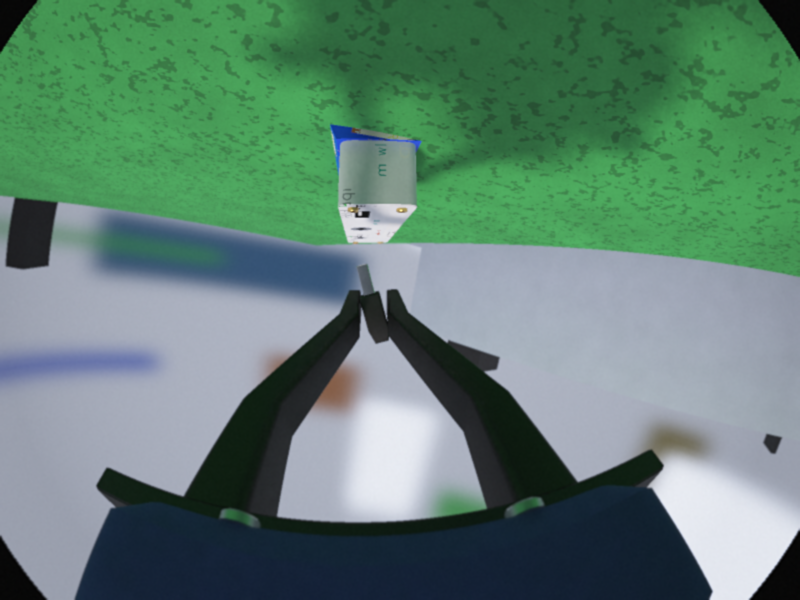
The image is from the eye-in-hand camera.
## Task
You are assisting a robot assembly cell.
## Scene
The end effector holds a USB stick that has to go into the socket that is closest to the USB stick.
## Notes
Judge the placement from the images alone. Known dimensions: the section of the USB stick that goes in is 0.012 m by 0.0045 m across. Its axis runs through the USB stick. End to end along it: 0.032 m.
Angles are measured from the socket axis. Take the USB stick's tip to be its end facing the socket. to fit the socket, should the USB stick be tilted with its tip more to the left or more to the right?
right

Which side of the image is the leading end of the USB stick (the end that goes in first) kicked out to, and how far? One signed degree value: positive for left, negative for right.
14°
